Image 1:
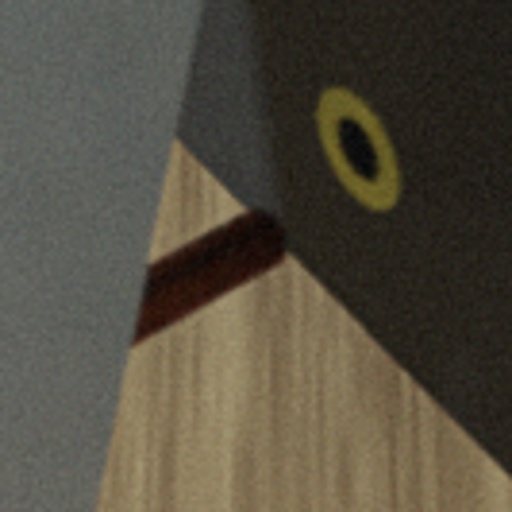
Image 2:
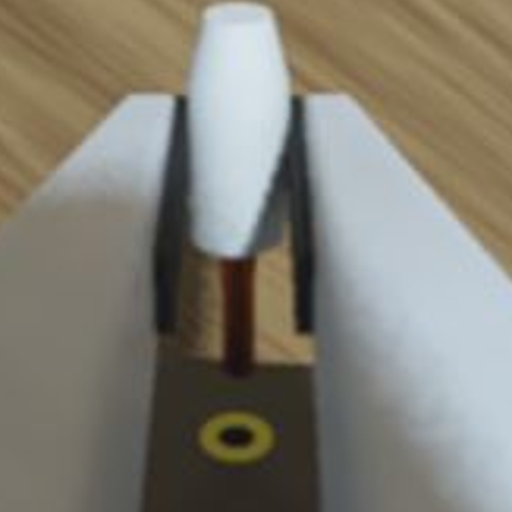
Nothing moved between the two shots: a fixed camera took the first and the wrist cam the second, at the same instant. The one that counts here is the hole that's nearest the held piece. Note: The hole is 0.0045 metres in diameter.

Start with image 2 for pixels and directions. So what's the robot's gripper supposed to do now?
Move the held piece 3 mm to the near side. Then guide it straight in.
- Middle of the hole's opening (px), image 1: (358, 148)
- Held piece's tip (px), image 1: (274, 231)
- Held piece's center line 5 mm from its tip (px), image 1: (210, 266)
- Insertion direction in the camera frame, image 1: [0.80, -0.44, 0.41]
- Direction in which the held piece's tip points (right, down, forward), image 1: [0.79, -0.47, 0.40]
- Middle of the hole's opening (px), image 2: (236, 437)
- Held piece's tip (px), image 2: (238, 372)
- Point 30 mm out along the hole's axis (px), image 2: (239, 205)
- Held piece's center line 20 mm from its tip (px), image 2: (238, 216)
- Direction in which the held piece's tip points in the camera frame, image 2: [0.00, 0.90, 0.44]
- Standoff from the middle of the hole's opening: 7 mm
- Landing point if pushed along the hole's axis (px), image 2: (238, 418)
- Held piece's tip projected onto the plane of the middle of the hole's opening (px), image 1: (356, 188)
